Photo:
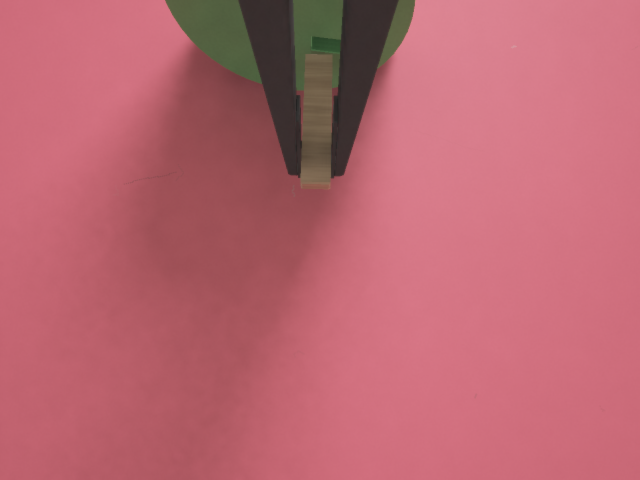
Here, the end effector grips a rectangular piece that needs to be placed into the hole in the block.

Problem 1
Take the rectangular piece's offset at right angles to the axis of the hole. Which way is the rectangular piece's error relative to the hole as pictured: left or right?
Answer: Left
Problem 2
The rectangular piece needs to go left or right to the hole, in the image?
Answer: Right
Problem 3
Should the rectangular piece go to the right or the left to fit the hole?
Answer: It should go to the right.
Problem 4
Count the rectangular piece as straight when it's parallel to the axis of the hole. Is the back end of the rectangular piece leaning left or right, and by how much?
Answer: Right, 6°
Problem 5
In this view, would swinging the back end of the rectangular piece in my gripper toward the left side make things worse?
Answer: No
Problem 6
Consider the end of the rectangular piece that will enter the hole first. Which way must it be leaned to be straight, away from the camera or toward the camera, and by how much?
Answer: Away from the camera, 3°
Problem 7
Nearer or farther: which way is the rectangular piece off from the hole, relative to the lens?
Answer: Farther
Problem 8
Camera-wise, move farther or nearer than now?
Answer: Nearer
